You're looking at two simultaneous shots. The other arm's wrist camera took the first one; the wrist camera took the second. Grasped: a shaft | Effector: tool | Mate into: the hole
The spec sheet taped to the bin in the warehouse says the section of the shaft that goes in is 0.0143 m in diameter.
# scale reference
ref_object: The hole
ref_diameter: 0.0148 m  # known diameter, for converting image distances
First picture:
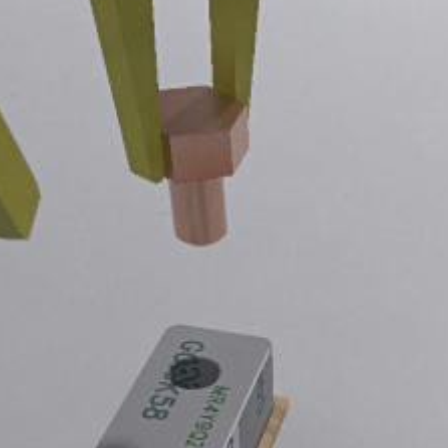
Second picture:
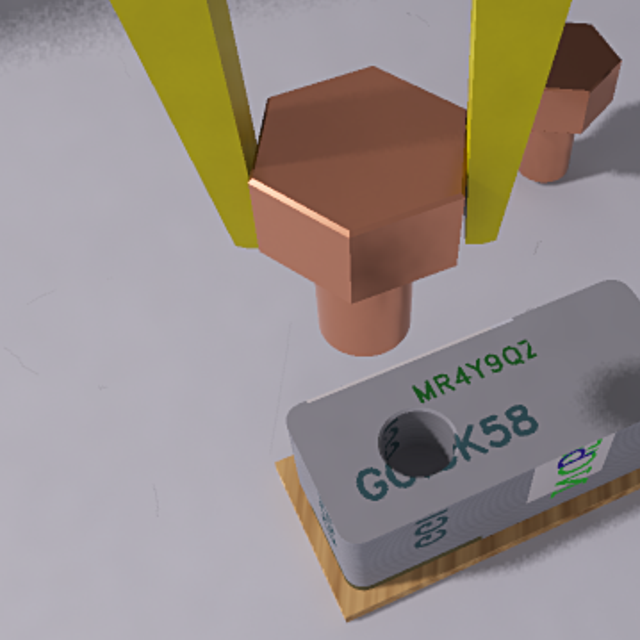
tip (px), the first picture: (201, 236)
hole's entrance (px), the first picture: (194, 372)
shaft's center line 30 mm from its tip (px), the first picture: (191, 136)
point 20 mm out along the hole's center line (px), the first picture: (189, 316)
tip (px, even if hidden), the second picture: (364, 326)
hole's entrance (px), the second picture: (418, 442)
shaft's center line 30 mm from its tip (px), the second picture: (362, 187)
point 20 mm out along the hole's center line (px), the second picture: (419, 387)
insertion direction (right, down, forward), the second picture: [0.04, 0.52, 0.86]
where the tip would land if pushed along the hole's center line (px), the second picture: (373, 451)
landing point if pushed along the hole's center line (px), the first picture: (209, 356)

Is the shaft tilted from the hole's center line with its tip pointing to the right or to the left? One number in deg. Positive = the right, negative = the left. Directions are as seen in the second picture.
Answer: -2

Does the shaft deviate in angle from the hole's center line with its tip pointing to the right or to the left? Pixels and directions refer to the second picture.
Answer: left

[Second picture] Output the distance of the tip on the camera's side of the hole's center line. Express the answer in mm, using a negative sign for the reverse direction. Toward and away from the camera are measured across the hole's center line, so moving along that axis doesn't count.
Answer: 1.7

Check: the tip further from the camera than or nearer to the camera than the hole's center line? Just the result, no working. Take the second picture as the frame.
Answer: nearer

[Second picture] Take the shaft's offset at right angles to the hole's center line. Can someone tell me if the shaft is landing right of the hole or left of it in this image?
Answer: It's landing left of it.

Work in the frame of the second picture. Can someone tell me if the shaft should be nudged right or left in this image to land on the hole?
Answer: It should be nudged right.

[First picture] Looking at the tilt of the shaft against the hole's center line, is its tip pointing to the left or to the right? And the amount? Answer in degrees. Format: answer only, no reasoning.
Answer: right, 1 degree

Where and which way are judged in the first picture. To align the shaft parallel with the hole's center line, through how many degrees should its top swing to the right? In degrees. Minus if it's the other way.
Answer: 1
